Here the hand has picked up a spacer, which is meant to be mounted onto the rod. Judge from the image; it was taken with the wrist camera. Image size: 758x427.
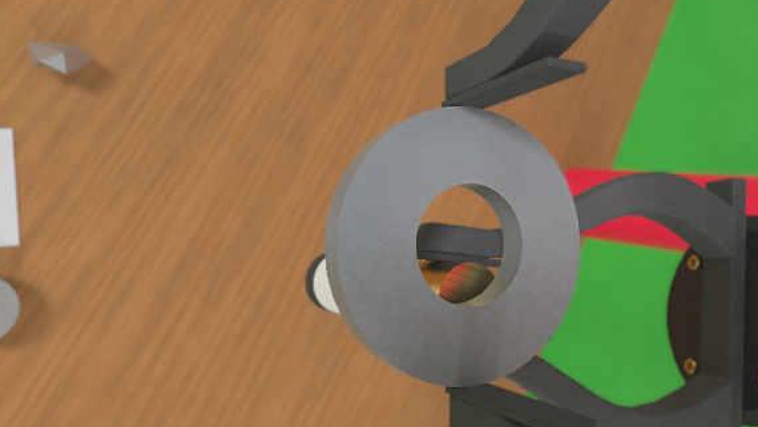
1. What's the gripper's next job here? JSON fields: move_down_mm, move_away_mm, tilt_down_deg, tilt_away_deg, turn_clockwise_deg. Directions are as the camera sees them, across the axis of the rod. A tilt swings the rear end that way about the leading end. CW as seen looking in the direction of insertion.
{"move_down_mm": 11.5, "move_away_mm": 7.0, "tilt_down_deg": -1, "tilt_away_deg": 0, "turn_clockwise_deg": 0}

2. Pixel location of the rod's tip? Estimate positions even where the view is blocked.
[470, 297]

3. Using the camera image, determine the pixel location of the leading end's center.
[454, 244]

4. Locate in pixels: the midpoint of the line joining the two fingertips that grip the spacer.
[459, 244]

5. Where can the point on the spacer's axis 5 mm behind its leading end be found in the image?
[465, 244]

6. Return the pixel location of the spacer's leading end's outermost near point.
[324, 234]

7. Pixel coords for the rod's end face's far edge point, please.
[500, 298]

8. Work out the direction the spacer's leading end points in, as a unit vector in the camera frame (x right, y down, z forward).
[-0.52, 0.05, 0.86]

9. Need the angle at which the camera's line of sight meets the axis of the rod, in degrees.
31

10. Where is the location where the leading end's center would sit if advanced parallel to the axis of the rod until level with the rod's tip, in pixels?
[446, 244]

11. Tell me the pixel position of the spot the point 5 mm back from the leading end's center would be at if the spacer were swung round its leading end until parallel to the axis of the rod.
[465, 244]

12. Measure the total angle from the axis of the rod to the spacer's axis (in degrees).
1
